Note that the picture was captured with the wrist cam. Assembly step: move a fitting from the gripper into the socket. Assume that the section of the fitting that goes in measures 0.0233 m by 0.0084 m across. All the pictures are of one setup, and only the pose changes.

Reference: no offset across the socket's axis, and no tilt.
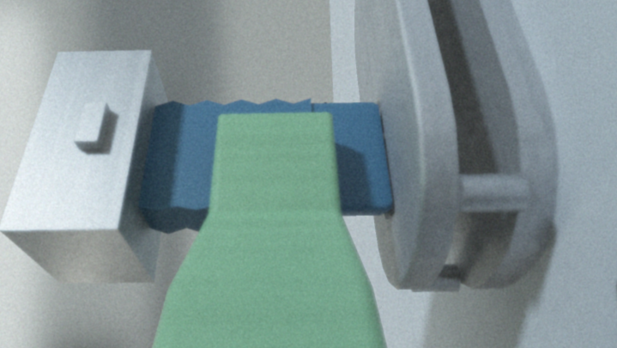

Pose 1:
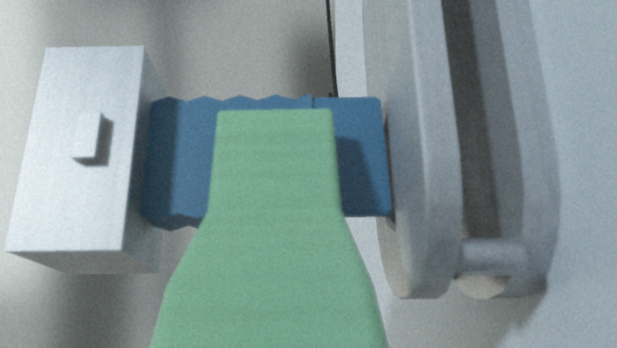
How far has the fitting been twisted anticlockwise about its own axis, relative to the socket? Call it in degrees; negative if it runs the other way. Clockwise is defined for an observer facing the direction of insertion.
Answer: 6
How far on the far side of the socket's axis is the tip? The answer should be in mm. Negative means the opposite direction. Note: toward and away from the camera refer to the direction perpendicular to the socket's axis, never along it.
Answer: -1.5
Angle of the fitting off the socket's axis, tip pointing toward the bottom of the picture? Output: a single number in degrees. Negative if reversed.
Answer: 0
